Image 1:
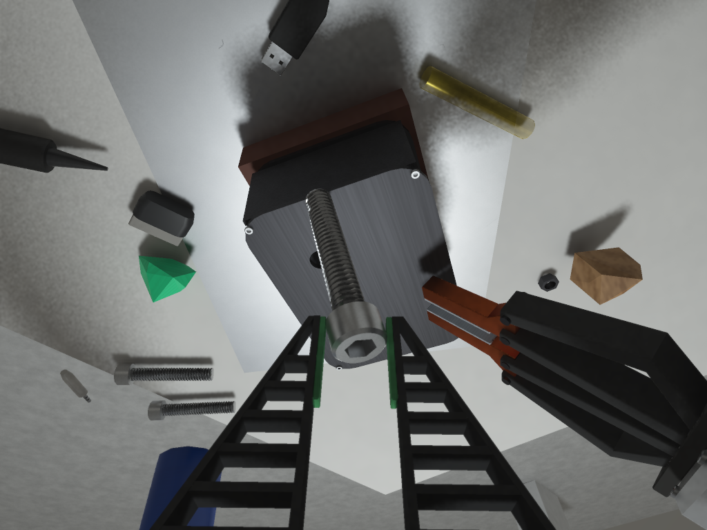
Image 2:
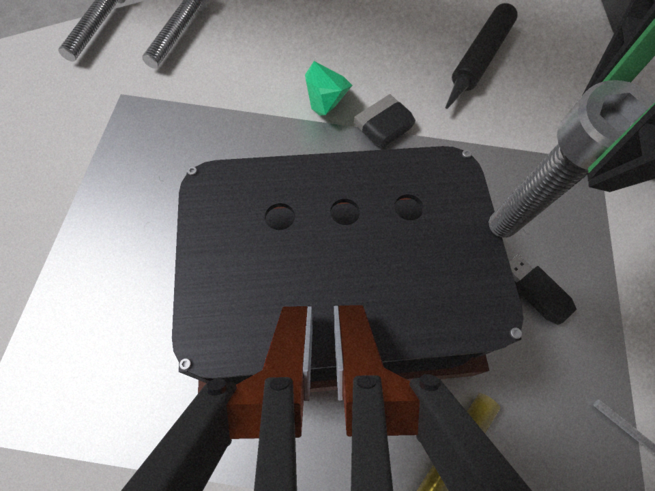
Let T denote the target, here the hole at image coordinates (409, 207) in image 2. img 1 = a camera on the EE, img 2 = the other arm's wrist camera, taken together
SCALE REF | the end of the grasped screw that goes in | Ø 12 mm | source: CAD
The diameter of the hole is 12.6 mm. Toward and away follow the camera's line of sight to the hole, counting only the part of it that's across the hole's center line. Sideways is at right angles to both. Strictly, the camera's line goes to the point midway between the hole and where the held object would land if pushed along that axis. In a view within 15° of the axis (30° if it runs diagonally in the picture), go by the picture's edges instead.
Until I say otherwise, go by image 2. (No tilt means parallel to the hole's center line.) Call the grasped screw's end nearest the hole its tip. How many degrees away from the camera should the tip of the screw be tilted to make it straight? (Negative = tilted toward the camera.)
-9°

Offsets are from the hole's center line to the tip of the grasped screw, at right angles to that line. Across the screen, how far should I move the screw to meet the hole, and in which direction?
35.9 mm to the left

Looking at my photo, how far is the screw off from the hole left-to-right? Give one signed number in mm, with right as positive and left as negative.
+35.9 mm

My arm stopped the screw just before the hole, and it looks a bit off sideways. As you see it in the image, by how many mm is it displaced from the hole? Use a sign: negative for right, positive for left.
-35.9 mm
